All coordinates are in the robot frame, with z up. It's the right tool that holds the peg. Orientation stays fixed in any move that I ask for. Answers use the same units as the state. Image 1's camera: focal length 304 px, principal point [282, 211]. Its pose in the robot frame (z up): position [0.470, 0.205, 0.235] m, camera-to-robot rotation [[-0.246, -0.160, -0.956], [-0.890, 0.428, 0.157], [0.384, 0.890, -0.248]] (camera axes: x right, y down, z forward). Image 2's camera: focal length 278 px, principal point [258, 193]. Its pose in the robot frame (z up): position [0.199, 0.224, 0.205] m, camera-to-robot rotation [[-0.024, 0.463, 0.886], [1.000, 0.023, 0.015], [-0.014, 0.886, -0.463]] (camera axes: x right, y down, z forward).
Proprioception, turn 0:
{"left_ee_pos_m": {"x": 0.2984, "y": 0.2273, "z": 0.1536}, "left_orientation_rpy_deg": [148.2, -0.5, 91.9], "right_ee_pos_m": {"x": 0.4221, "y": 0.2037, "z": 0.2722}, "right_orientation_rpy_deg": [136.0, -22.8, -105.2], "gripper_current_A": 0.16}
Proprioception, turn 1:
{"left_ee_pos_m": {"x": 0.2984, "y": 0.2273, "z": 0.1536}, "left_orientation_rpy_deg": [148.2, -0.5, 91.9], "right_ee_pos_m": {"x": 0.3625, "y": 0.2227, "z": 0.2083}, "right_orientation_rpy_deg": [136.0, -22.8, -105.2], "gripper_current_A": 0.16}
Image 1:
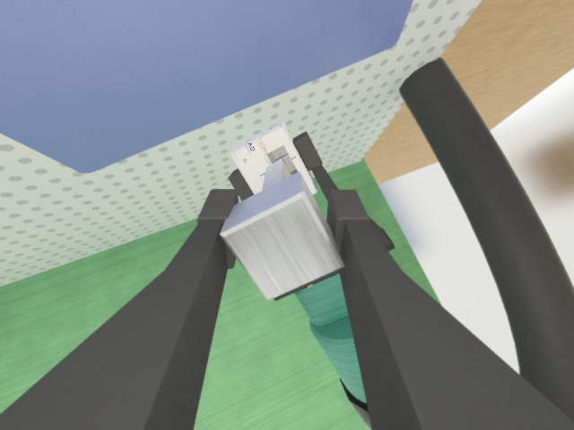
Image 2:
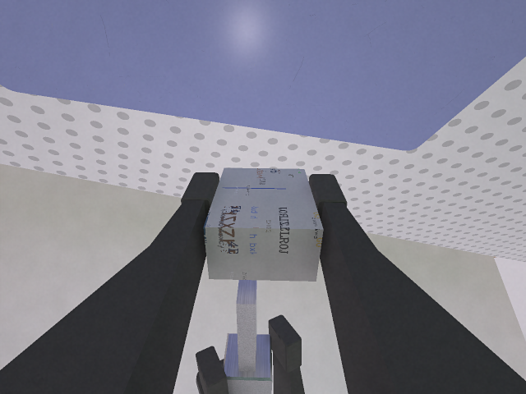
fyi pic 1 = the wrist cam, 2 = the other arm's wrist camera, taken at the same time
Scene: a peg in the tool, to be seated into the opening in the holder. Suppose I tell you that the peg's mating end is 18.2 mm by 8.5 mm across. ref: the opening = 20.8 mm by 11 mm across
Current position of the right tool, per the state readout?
{"x": 0.3625, "y": 0.2227, "z": 0.2083}

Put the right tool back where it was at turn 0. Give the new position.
{"x": 0.4221, "y": 0.2037, "z": 0.2722}

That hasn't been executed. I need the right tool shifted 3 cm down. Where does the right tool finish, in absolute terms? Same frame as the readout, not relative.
{"x": 0.3625, "y": 0.2227, "z": 0.1783}

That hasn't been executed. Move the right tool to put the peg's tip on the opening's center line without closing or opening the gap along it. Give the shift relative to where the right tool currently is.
{"x": -0.0002, "y": -0.0002, "z": 0.0003}
